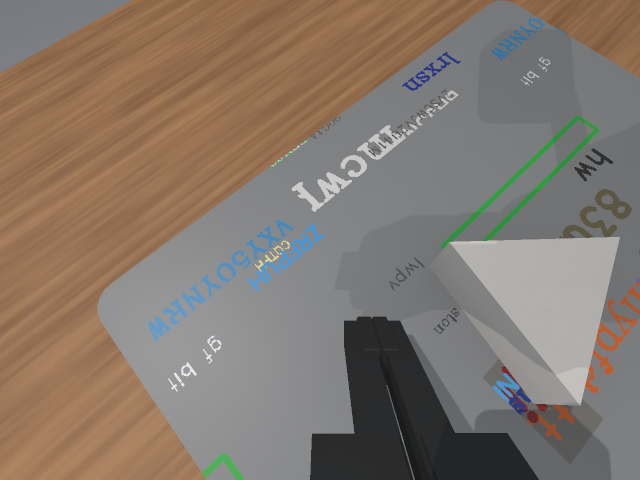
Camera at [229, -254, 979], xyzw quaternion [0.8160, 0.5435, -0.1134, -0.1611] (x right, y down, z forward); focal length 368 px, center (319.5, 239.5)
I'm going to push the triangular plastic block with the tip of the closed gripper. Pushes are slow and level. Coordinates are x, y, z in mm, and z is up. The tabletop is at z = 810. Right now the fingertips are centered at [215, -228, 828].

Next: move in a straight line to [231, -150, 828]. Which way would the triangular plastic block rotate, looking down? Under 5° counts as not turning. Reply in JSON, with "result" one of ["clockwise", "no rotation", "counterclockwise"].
{"result": "no rotation"}

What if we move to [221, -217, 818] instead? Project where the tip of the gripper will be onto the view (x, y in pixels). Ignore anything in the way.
[395, 338]

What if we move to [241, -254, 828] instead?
[337, 425]
